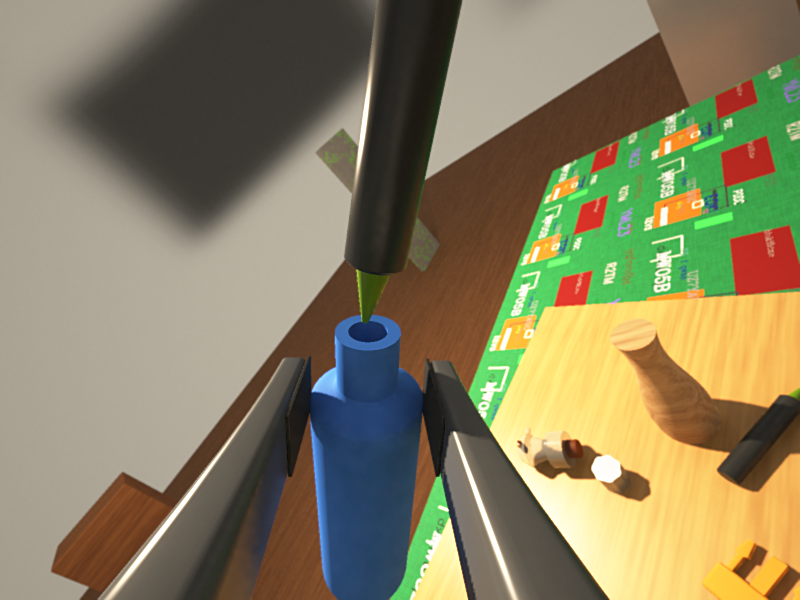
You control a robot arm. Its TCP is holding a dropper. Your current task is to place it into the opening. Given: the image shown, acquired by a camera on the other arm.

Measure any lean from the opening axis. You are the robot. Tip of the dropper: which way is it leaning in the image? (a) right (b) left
b
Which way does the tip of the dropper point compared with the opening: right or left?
Left
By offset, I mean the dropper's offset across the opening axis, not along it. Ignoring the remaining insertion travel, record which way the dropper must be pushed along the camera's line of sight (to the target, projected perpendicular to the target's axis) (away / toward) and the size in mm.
Away, 2.6 mm
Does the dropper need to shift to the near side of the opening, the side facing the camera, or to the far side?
far
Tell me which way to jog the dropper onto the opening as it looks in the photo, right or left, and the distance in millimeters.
Right, 0.7 millimeters
